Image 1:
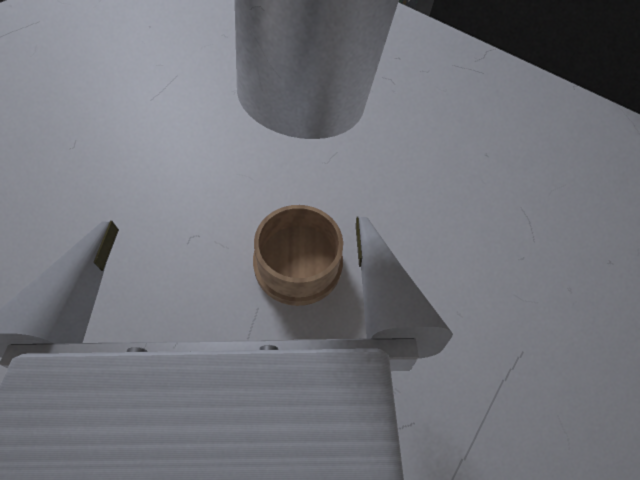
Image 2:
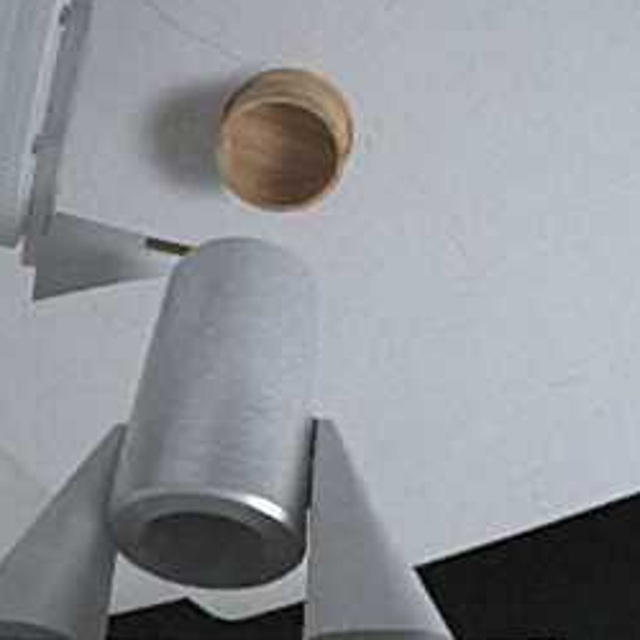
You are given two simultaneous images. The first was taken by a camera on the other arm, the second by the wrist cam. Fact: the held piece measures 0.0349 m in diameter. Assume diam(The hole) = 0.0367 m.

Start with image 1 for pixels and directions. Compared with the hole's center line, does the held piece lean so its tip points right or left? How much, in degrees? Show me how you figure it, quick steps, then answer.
Tip at (302, 93)
20 mm back along its center line: (313, 18)
If it were straight, that would be at (304, 19)
The difference has a component of 8.6 px right
At about 4.41 px/mm, that's 8.6 / 4.41 = 2.0 mm
Its tail end leans asin(2.0 / 20) = 6° that way, so its tip points left
Final answer: left, 6°

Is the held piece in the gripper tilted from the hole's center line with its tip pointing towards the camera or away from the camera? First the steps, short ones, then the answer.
If it were straight, the held piece would be seen about 51° from end-on
It's seen about 54° from end-on
Its tail end leans 54 - 51 = 3° away from the camera, so its tip points towards the camera
Final answer: towards
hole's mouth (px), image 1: (298, 241)
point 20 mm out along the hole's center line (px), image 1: (299, 217)
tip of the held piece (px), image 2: (244, 299)
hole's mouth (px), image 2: (279, 155)
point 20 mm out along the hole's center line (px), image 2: (272, 183)
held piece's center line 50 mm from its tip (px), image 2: (213, 485)
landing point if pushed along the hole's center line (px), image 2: (281, 155)
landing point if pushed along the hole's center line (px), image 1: (298, 240)

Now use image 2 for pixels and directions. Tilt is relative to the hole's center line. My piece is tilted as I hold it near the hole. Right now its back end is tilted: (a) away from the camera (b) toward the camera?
a

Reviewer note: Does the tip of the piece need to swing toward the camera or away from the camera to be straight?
The tip needs to swing 6° away from the camera.
